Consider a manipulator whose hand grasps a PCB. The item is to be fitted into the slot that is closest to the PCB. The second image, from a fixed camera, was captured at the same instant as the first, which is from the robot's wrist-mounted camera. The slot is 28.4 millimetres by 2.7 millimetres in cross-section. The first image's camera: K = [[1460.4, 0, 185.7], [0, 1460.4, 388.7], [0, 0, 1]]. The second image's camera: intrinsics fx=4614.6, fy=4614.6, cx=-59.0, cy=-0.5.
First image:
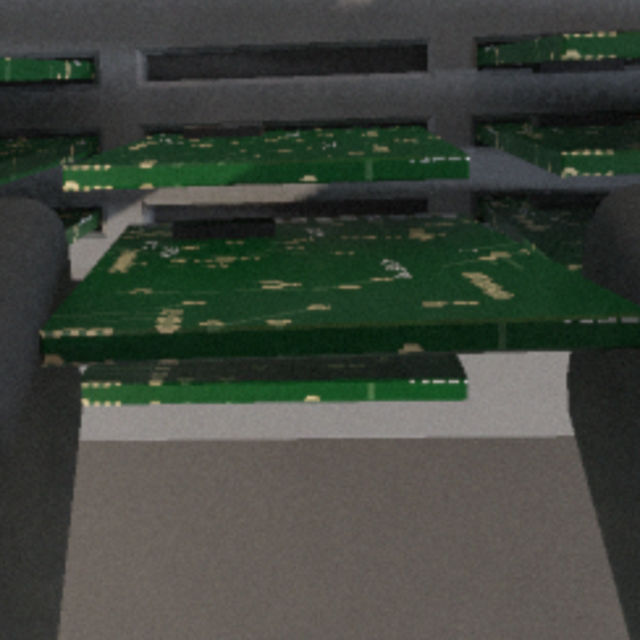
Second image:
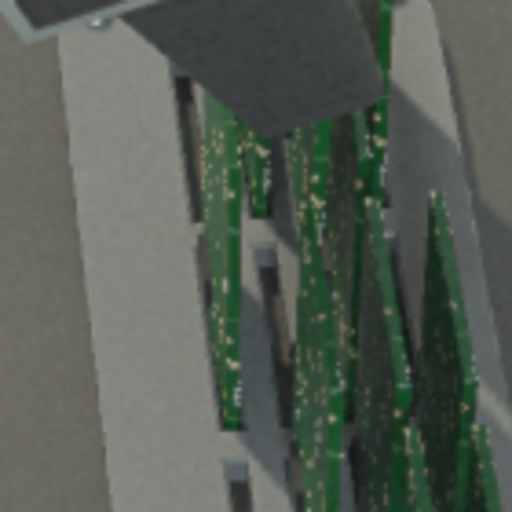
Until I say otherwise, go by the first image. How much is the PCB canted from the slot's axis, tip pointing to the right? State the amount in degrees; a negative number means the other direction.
-3.5

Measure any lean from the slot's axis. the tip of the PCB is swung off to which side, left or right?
left

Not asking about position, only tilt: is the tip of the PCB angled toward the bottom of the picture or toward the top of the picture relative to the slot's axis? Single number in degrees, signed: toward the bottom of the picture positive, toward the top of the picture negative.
0.8

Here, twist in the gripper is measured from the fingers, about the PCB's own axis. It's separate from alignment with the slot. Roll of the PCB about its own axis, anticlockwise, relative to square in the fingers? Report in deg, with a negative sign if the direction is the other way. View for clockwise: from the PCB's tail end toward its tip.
0.6

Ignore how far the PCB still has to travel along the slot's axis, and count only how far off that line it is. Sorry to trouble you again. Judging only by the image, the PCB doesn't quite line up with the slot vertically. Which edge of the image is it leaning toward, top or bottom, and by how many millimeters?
Top, 1.6 mm

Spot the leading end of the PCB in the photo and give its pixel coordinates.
(294, 228)

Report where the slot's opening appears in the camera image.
(286, 215)

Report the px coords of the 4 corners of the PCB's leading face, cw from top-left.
(129, 224), (461, 212), (461, 232), (129, 243)

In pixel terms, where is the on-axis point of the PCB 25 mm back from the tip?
(309, 261)

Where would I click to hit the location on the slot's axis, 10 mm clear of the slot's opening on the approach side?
(283, 224)

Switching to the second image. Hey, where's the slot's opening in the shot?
(279, 332)

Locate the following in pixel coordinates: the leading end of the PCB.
(297, 199)

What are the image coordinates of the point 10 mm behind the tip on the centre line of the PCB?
(300, 150)

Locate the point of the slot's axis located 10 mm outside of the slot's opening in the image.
(280, 284)

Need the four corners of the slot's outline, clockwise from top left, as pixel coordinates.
(255, 246), (276, 244), (303, 422), (282, 424)

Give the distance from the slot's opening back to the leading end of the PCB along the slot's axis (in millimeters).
28.6

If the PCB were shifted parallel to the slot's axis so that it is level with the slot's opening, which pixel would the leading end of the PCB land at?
(292, 341)

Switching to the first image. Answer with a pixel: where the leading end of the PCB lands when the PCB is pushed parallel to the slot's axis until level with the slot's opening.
(300, 199)

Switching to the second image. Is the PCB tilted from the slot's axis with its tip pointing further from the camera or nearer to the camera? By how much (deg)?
3.4 degrees further

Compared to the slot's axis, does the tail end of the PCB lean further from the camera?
no
